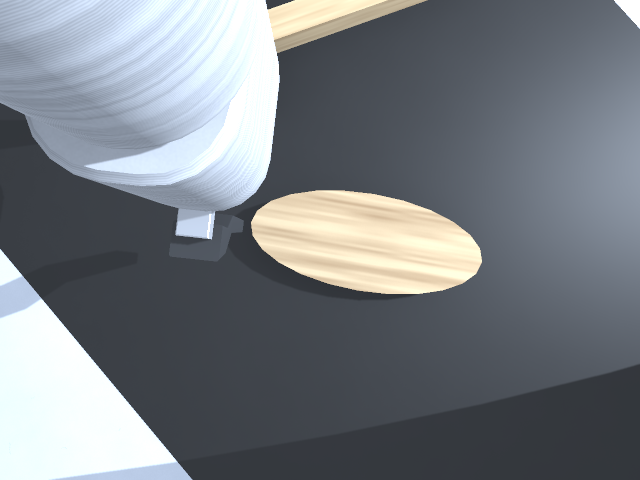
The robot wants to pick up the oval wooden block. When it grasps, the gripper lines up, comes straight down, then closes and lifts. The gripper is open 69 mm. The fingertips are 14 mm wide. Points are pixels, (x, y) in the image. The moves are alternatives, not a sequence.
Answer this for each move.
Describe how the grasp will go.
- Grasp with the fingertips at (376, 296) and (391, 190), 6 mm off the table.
It's held firmly, and lifts cleanly.
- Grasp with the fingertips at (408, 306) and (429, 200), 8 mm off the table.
It's held firmly, and lifts cleanly.
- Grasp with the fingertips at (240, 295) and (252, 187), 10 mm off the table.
A finger catches its edge, and pushes it aside.
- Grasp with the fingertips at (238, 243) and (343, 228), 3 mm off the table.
A finger hits the oval wooden block on the way in.
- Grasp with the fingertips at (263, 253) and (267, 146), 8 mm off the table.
A finger hits the oval wooden block on the way in.
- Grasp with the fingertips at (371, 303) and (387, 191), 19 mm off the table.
The fingers miss it, and close on air.
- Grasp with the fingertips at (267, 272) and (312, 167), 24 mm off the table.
The fingers miss it, and close on air.
